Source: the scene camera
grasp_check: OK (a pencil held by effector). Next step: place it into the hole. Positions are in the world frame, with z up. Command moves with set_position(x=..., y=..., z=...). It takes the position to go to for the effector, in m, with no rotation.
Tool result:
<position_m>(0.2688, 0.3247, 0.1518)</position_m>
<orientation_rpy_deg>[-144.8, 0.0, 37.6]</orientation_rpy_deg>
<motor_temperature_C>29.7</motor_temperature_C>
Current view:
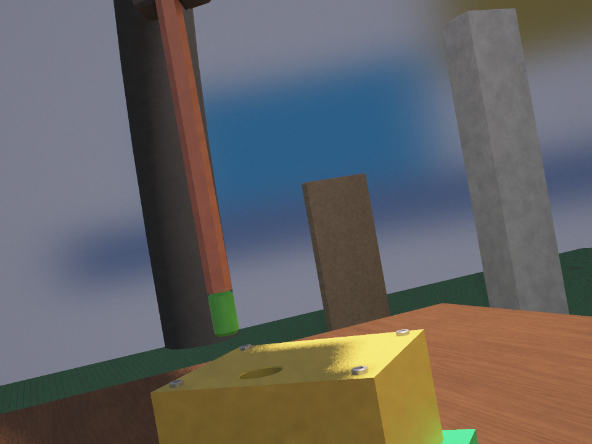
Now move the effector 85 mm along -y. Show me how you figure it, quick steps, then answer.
Now at (0.2688, 0.3247, 0.1518)
Move by (0.0000, -0.0850, 0.0000)
x: 0.2688 + 0.0000 = 0.2688
y: 0.3247 - 0.0850 = 0.2397
z: 0.1518 + 0.0000 = 0.1518
So: set_position(x=0.2688, y=0.2397, z=0.1518)
